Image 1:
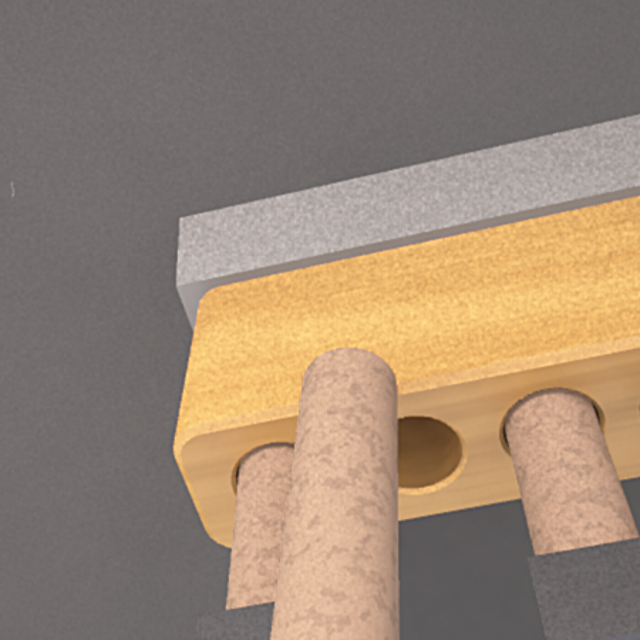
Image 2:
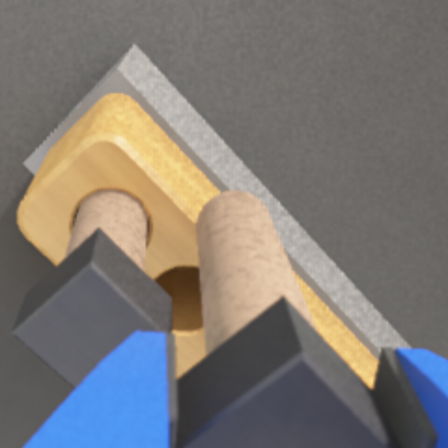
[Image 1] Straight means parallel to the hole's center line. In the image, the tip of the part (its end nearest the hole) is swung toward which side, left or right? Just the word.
right
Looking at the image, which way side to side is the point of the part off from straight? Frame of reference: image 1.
Right
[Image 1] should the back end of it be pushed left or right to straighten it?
right
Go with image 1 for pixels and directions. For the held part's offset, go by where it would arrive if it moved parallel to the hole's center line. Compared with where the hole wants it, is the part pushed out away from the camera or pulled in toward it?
Pulled in
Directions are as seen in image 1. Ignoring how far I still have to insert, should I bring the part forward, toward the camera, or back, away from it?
I should bring it back.
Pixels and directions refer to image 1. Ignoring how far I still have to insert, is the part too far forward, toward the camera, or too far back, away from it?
It's too far forward.
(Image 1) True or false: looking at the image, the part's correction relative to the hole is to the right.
True
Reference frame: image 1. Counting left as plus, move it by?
-9.9 mm
